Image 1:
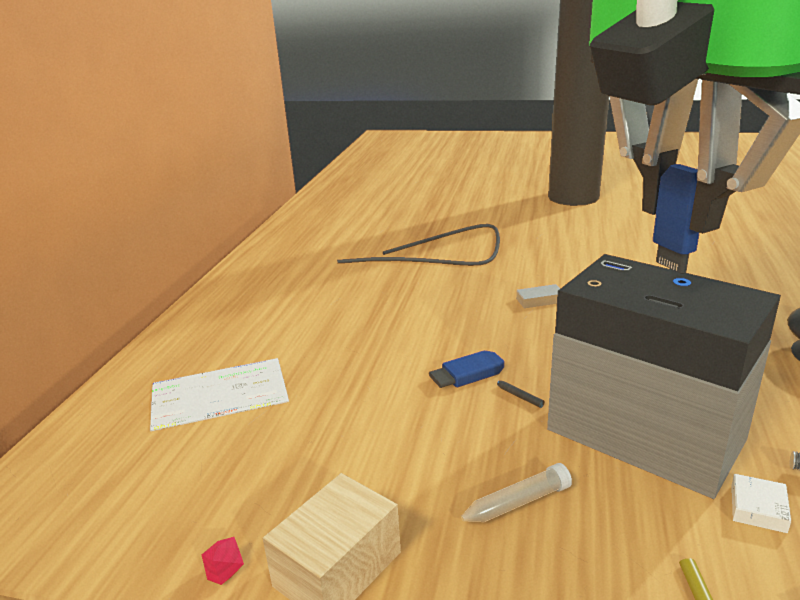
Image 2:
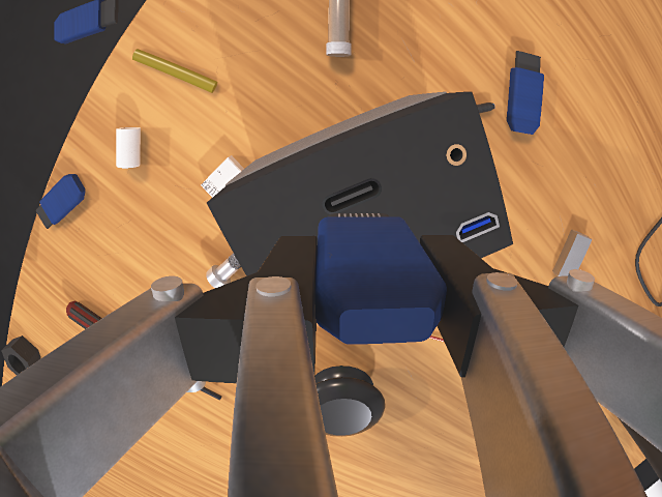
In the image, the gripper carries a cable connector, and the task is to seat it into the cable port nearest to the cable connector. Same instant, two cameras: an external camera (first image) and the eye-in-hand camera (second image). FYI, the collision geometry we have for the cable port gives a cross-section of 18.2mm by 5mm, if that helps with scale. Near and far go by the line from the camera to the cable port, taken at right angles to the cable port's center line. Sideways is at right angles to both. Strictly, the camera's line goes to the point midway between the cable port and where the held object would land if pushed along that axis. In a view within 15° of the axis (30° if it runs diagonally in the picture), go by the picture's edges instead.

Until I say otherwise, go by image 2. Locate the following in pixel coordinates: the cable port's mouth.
(351, 196)

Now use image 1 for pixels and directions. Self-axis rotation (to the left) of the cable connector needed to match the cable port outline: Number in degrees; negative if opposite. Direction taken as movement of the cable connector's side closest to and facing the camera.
-23

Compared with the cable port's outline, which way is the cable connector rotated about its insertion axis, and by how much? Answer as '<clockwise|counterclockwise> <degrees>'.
clockwise 23

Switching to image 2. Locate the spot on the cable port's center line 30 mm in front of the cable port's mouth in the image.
(360, 227)

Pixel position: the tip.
(358, 220)

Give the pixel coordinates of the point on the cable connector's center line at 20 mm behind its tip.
(366, 249)

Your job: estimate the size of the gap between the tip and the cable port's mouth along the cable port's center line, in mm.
18.3 mm

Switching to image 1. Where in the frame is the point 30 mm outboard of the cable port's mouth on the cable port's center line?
(671, 246)

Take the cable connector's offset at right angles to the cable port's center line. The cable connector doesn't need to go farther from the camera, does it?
No, it doesn't.

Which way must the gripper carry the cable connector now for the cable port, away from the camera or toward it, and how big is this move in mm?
Toward the camera, 1.9 mm.

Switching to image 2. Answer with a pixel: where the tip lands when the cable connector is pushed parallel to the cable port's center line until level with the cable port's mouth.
(353, 202)

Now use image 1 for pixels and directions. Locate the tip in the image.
(670, 266)

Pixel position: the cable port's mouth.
(663, 301)

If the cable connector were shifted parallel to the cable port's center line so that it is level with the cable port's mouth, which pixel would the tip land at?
(665, 300)

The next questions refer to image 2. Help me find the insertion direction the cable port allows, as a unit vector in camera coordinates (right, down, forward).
[-0.02, -0.38, 0.92]

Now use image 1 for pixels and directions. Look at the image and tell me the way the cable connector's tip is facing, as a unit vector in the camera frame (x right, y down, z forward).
[0.05, 0.89, 0.46]

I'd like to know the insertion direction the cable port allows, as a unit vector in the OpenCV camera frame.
[0.05, 0.89, 0.46]

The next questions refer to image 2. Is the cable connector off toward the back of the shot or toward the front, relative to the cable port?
Toward the back
